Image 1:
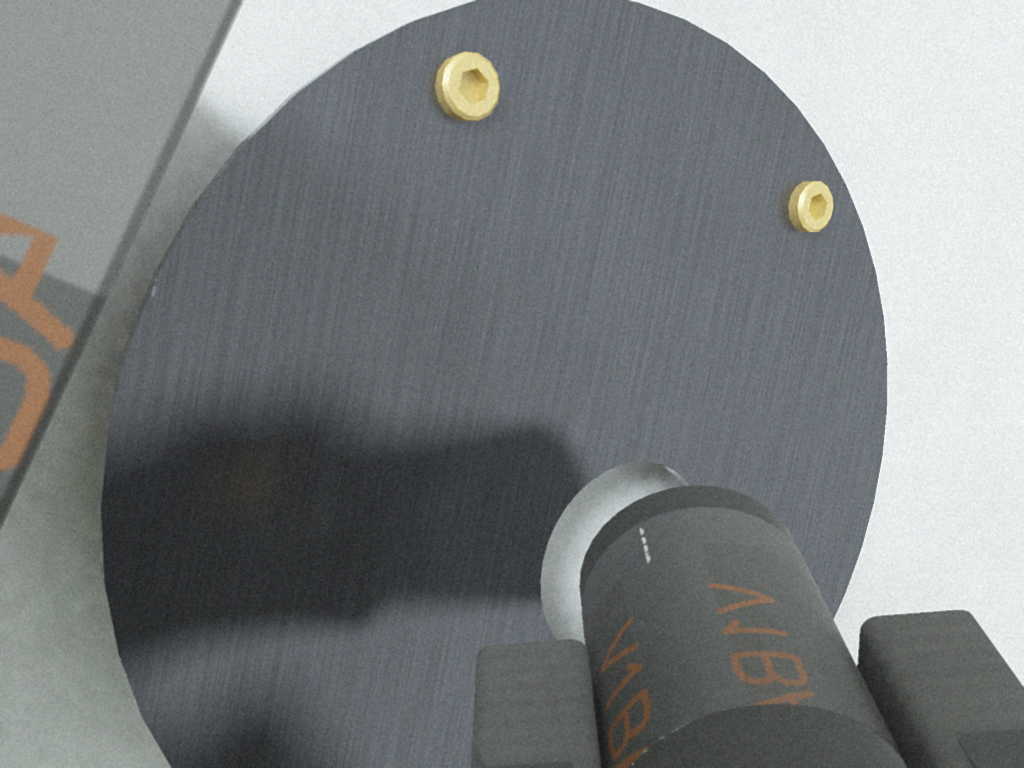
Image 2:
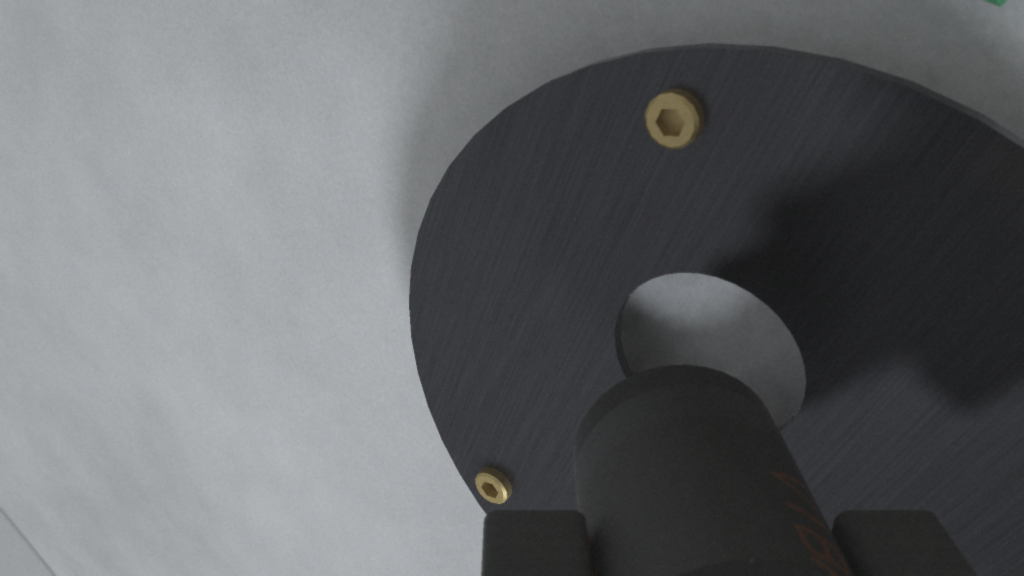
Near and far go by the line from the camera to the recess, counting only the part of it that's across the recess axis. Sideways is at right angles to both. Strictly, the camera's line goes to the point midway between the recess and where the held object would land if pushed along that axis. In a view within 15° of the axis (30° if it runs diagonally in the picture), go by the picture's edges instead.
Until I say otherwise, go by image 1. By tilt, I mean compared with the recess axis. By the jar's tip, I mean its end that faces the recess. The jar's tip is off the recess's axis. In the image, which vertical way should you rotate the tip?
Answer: Down
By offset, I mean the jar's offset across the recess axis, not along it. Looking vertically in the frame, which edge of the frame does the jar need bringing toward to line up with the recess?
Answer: The bottom edge
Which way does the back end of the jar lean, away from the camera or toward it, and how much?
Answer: Toward the camera, 21 degrees.
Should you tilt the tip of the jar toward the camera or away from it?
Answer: toward
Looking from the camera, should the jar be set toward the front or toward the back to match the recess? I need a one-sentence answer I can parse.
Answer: It should be set toward the back.
